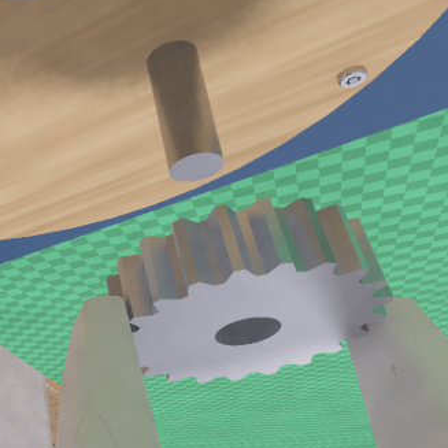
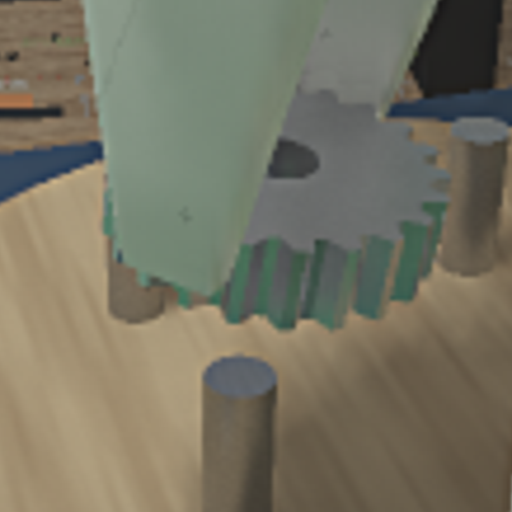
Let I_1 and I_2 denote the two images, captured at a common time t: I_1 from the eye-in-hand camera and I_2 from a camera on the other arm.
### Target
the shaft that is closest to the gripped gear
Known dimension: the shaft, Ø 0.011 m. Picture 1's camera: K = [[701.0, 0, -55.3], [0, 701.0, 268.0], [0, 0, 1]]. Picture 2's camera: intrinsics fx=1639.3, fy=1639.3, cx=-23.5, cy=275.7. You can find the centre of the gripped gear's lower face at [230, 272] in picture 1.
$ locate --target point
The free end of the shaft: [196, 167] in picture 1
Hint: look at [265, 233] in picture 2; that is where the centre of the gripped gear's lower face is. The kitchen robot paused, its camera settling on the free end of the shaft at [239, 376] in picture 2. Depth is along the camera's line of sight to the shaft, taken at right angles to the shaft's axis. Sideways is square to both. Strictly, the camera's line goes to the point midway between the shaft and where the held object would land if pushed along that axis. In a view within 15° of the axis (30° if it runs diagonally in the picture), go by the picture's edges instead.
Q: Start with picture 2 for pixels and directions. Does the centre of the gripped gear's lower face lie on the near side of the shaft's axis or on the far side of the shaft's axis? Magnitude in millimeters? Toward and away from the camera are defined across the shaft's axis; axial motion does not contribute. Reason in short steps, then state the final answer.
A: Picture 2: leading end at [265, 233], shaft at [239, 376]
Picture 1: leading end at [230, 272], shaft at [196, 167]
Let g be the gap along the axis, d the offset away from picture 2's camera, and s the offset to the right in picture 2
s ≈ 3.0 mm
In picture 2 it looks 20.1 mm out along the axis: 0.82 g + 0.57 d = 20.1
In picture 1 it looks 1.7 mm across the axis (right is positive): -1.0 d + 0.07 s = 1.7
Solving: g = 25.5 mm, d = -1.5 mm
Answer: Near side, 1.5 mm
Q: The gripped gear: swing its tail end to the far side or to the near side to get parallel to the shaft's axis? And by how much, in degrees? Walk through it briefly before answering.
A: If it were straight, the gripped gear would be seen about 60° from end-on
It's seen about 58° from end-on
Its tail end leans 60 - 58 = 2° to the near side, so its leading end points to the far side
Answer: Far side, 2 deg
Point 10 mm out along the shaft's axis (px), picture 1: [205, 209]
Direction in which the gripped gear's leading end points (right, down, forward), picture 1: [-0.04, -0.85, 0.53]
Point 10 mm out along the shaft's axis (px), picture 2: [241, 319]
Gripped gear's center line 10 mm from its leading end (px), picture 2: [276, 172]
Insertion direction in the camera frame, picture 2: [0.06, 0.85, 0.52]
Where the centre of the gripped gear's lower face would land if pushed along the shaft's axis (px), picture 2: [260, 382]
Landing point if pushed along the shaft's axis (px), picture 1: [203, 158]
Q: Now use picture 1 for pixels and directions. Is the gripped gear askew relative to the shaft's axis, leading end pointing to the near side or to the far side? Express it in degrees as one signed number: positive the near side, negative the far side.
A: -7
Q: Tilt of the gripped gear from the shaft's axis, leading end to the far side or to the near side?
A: Far side
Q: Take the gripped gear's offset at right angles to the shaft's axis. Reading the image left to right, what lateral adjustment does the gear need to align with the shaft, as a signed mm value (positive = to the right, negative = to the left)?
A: -1.7 mm
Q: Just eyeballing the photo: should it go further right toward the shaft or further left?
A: It should go further left.
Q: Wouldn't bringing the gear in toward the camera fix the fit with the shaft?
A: No
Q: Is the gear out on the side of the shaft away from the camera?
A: No
